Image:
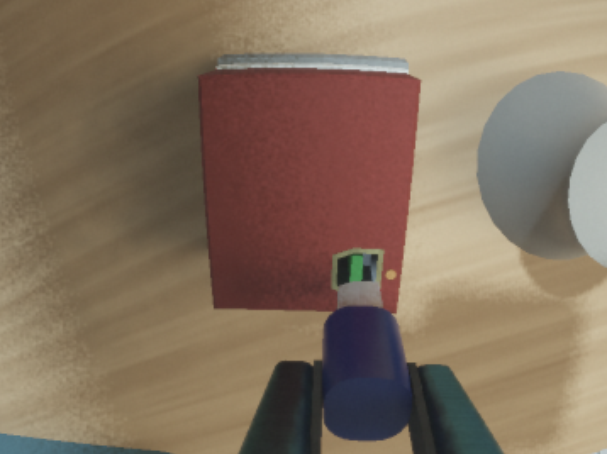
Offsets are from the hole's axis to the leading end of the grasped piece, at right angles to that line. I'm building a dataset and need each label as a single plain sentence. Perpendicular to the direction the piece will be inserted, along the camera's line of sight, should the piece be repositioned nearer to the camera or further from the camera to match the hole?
It should be repositioned nearer to the camera.
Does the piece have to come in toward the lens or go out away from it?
in
